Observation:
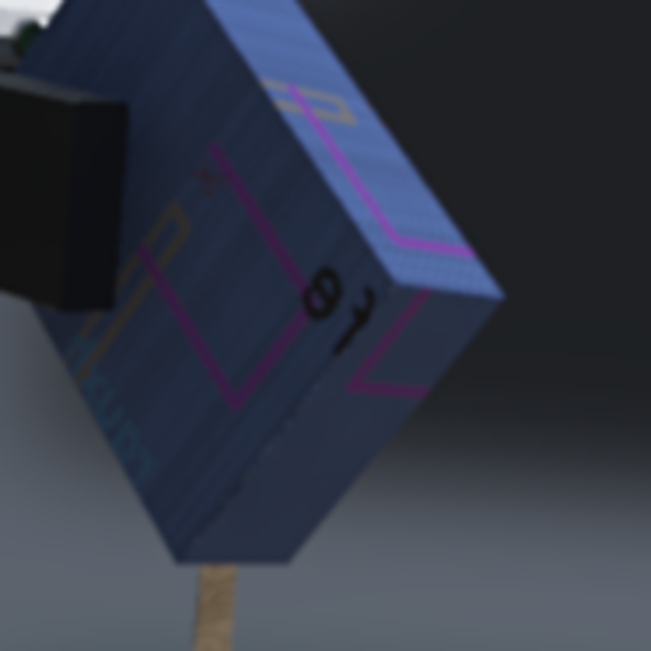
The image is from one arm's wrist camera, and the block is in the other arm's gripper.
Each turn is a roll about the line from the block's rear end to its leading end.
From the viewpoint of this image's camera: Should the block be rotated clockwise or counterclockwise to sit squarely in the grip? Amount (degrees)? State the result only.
9.5° counterclockwise
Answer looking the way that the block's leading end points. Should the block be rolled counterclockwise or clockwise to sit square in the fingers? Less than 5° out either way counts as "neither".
clockwise
